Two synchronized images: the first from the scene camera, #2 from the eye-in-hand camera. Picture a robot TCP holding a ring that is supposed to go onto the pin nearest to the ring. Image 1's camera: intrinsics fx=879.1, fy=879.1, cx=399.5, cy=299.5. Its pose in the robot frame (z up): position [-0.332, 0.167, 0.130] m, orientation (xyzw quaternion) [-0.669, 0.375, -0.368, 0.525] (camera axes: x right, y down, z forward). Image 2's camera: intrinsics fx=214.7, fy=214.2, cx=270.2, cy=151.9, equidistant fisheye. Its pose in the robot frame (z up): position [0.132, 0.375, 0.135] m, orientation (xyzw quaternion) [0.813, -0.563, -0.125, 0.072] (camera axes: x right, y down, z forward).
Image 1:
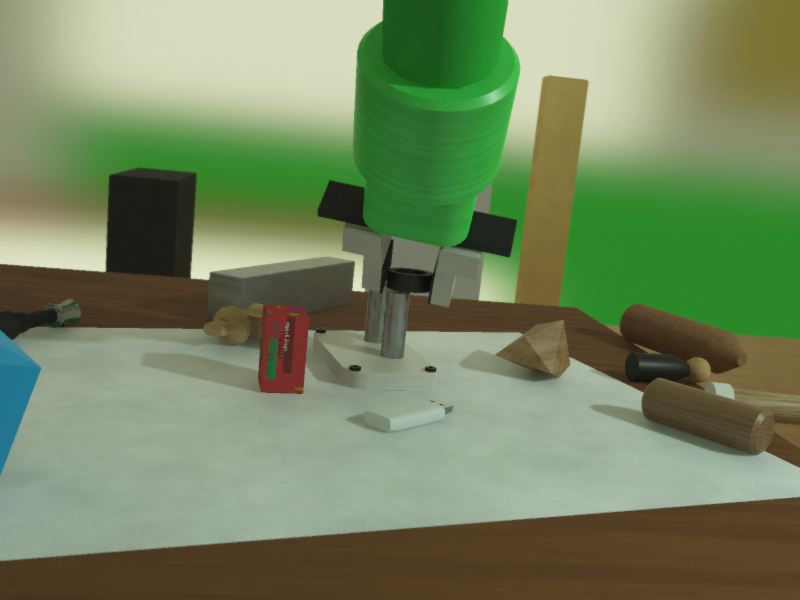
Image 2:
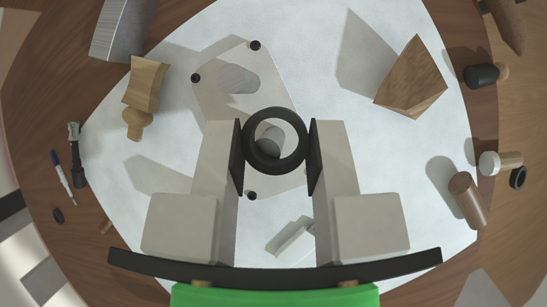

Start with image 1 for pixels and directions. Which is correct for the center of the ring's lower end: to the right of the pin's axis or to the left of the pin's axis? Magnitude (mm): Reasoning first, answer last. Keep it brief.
Leading end at [408, 288], pin at [398, 291]
Gap along the axis ≈ 1.3 mm
Pushed straight on, it lands at [408, 290]
Its miss has a component of 10.2 px to the right
Scale that way ≈ 1.77 px/mm
Offset = 10.2 / 1.77 = 5.8 mm
Answer: 5.8 mm right

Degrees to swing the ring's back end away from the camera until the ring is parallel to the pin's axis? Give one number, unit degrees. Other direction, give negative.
0

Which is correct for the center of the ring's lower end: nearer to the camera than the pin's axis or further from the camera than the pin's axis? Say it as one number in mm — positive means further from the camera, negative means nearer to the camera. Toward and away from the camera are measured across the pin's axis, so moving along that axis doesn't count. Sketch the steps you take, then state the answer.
Image 1: leading end at [408, 288], pin at [398, 291]
Image 2: leading end at [276, 137], pin at [265, 153]
Let g be the gap along the axis, d the offset away from image 1's camera, and s the offset to the right in image 1
s ≈ 5.7 mm
In image 1 it looks 2.4 mm out along the axis: 0.99 g + 0.17 d = 2.4
In image 2 it looks -8.0 mm out along the axis: 0.3 g - 0.79 d - 0.54 s = -8.0
Solving: g = 1.3 mm, d = 6.7 mm
Answer: 6.7

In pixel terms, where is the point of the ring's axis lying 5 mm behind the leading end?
[409, 279]

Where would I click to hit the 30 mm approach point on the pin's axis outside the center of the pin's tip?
[403, 238]

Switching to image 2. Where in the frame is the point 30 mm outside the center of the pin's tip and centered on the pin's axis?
[250, 179]

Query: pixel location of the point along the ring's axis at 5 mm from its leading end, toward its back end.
[275, 140]

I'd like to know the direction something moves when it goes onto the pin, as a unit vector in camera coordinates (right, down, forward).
[0.12, -0.26, 0.96]

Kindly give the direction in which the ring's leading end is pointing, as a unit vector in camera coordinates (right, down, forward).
[0.12, -0.26, 0.96]

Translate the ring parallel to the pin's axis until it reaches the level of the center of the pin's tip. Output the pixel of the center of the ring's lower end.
[276, 137]
